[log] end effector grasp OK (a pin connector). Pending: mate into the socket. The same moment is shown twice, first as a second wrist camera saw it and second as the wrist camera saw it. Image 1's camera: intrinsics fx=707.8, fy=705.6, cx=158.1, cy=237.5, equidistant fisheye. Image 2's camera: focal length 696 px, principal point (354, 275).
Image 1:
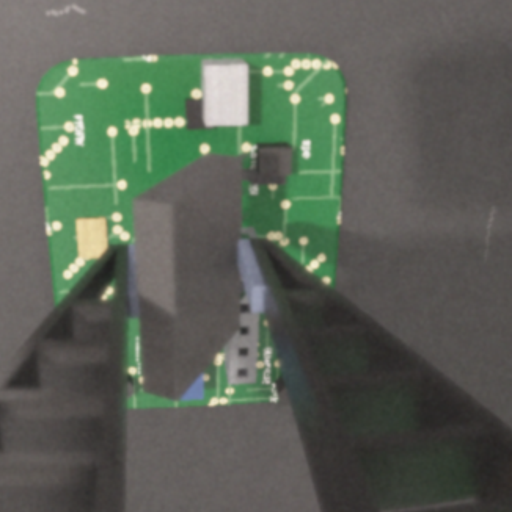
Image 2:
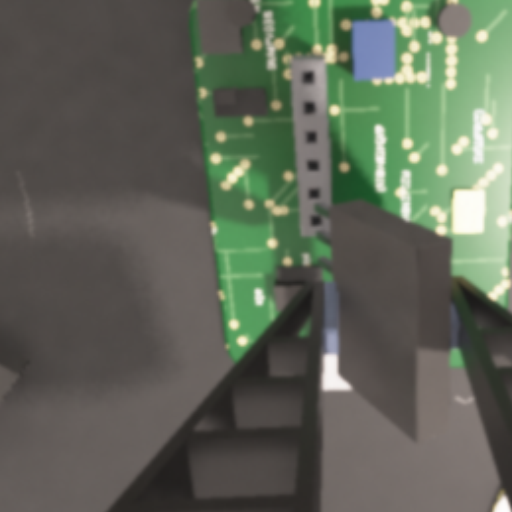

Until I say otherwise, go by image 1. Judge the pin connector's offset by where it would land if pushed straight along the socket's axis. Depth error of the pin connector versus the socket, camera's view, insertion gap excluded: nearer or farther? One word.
nearer

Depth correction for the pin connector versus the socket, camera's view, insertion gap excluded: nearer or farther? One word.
farther

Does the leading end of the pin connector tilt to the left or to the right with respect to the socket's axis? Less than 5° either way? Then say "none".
Right

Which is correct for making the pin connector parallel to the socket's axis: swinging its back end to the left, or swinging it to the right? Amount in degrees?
Right, 28.2°

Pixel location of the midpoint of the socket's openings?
(244, 320)

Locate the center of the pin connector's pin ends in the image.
(245, 224)

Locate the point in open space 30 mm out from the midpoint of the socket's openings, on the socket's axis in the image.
(268, 411)

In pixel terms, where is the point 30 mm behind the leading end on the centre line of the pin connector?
(169, 294)

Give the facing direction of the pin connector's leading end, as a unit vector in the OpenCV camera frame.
[0.47, -0.36, 0.81]

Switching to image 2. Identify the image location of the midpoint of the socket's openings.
(312, 152)

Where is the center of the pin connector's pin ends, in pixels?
(321, 273)

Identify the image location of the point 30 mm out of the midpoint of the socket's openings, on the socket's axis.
(305, 199)

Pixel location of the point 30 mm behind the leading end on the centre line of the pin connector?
(417, 335)

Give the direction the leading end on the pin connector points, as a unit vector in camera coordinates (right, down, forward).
[-0.51, -0.31, 0.80]

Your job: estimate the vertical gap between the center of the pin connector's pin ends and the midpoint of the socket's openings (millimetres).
3.2 mm

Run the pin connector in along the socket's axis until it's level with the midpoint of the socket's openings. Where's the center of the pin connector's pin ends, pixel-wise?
(322, 267)

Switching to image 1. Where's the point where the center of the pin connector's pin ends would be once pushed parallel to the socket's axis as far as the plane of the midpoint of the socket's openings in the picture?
(243, 218)
